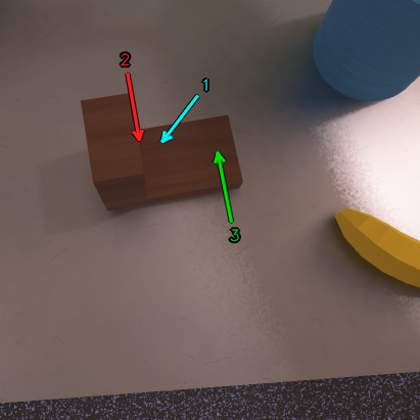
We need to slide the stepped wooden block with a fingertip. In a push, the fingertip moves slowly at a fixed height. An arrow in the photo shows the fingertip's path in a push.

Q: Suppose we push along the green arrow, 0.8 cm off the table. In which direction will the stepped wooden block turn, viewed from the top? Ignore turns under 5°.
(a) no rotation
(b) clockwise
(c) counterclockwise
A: c
